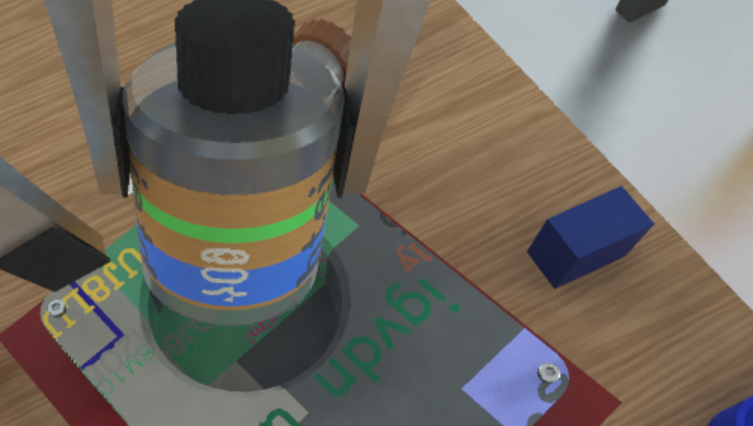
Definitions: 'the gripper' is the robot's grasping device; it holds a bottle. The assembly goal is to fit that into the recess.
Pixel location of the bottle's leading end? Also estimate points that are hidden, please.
(229, 265)

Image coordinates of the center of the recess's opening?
(243, 296)

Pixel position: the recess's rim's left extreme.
(146, 310)

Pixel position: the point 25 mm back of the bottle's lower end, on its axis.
(231, 182)

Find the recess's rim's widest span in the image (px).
196

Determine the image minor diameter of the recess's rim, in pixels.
174

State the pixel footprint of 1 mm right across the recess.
3.9

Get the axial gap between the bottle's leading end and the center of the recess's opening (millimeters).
10.4

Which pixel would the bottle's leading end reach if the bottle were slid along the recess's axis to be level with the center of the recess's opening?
(232, 285)

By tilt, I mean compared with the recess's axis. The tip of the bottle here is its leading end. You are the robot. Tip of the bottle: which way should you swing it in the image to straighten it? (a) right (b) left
a

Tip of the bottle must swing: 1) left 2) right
2

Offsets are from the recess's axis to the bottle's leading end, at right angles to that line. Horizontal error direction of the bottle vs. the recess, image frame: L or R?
L

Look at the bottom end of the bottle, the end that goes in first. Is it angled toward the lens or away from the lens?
toward

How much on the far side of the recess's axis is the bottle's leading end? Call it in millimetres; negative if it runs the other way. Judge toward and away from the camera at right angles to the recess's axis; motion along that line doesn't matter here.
3.7

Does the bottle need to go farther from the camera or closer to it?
Closer to the camera, by 3.7 mm.

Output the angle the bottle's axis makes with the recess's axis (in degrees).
17.0
